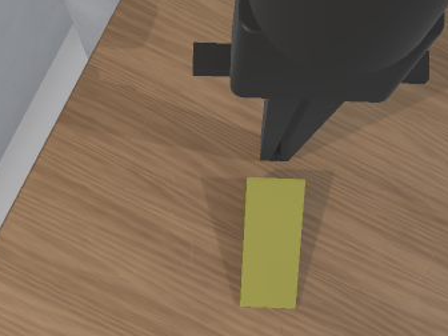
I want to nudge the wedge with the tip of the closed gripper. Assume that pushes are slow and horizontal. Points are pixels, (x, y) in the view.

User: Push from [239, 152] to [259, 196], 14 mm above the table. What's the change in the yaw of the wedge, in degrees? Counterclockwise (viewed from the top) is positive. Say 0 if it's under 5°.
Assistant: 0
